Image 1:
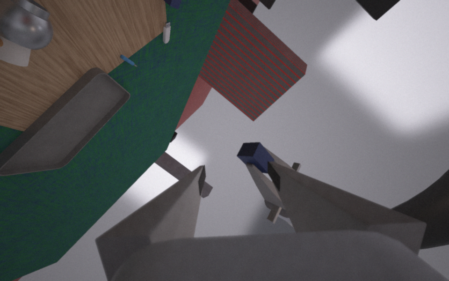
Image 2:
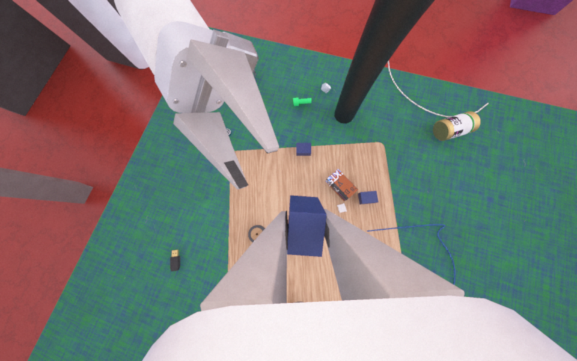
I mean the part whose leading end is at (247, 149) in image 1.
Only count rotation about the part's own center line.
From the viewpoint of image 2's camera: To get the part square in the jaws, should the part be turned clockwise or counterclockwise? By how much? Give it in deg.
Counterclockwise, 8°
